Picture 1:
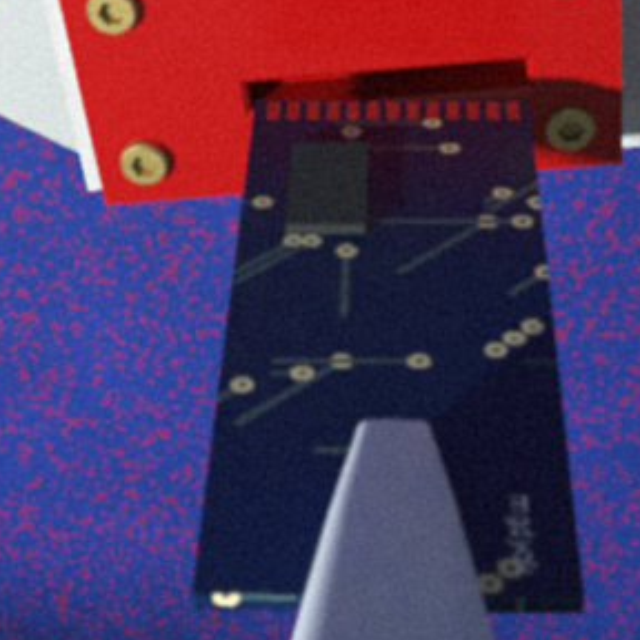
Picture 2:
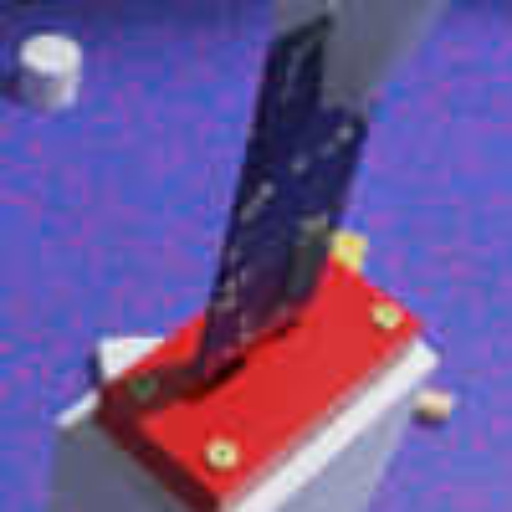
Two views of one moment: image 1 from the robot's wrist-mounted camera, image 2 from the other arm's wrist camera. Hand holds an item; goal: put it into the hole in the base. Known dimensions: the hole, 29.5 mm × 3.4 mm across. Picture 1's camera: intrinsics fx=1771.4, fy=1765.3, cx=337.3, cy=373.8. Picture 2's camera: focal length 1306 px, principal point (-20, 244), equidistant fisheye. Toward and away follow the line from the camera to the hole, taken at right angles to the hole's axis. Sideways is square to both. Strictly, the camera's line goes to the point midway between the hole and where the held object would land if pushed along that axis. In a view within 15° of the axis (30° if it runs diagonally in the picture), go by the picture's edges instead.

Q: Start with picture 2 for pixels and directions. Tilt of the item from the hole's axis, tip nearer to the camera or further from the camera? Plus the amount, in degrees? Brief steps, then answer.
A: Tip at (253, 339)
50 mm back along its center line: (316, 120)
If it were straight, that would be at (316, 120)
The difference has a component of 0.0 px nearer to the camera
At about 4.39 px/mm, that's 0.0 / 4.39 = 0.0 mm
Its back end leans asin(0.0 / 50) = 0° that way
Final answer: 0°

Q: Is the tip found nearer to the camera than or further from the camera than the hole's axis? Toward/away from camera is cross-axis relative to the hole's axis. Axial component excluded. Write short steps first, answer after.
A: Picture 2: tip at (253, 339), hole at (242, 356)
Picture 1: tip at (391, 106), hole at (387, 87)
Let g be the gap along the axis, d the offset away from picture 2's camera, and s the offset to the right in picture 2
s ≈ 1.0 mm
In picture 2 it looks 3.4 mm out along the axis: 0.64 g + 0.77 d = 3.4
In picture 1 it looks 0.5 mm across the axis (right is positive): -0.82 d - 0.57 s = 0.5
Solving: g = 6.9 mm, d = -1.3 mm
Final answer: nearer

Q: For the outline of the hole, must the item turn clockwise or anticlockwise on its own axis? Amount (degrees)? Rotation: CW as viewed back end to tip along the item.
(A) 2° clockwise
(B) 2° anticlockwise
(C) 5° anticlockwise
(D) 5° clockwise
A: C

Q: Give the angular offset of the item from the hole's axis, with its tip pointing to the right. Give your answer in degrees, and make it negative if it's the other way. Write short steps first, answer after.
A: Tip at (253, 339)
50 mm back along its center line: (316, 120)
If it were straight, that would be at (316, 120)
The difference has a component of 0.0 px to the left
At about 6.9 px/mm, that's 0.0 / 6.9 = 0.0 mm
Its back end leans asin(0.0 / 50) = 0° that way
Final answer: 0
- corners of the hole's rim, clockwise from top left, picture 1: (246, 85), (527, 61), (528, 89), (250, 112)
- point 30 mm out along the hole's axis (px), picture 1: (385, 249)
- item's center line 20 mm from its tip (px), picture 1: (390, 215)
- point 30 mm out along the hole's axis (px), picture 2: (276, 239)
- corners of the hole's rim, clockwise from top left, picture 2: (178, 394), (288, 309), (301, 320), (192, 407)
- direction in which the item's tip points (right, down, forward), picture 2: [-0.03, 0.68, 0.73]
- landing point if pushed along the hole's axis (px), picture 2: (246, 363)
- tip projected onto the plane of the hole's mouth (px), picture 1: (391, 73)

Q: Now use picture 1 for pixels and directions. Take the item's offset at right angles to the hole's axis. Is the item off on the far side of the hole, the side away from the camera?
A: No
